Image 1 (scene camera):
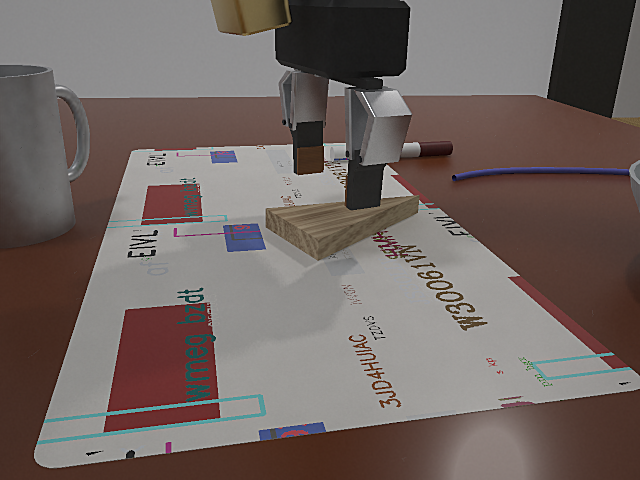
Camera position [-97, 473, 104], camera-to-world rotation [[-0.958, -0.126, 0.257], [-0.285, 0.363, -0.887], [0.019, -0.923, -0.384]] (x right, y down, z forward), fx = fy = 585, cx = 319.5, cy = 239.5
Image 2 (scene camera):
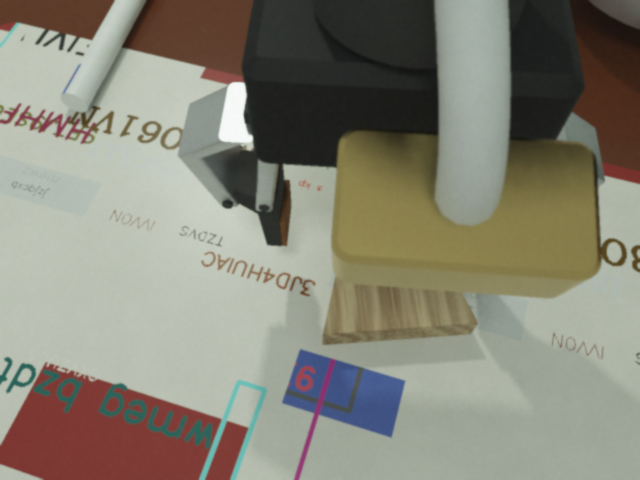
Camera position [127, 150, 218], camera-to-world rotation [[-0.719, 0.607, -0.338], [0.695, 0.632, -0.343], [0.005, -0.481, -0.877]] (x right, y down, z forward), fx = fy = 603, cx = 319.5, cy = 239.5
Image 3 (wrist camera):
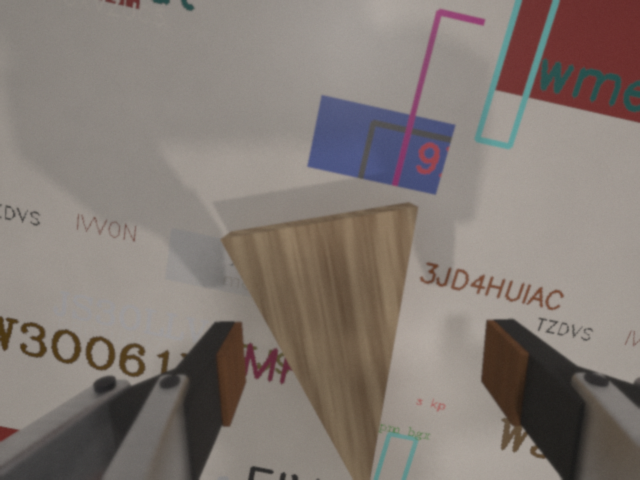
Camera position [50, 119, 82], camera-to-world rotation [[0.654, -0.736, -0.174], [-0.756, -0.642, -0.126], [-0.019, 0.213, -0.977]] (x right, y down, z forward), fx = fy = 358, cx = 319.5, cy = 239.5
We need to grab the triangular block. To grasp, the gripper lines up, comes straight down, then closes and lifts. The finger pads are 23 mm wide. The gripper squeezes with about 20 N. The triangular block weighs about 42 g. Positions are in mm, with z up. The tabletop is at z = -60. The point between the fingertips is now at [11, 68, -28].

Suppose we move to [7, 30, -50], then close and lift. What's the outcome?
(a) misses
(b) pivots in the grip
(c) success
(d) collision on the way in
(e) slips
d

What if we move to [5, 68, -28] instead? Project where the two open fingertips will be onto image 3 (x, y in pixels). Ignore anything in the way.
[234, 363] and [470, 361]

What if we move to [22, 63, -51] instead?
[286, 311] and [489, 309]
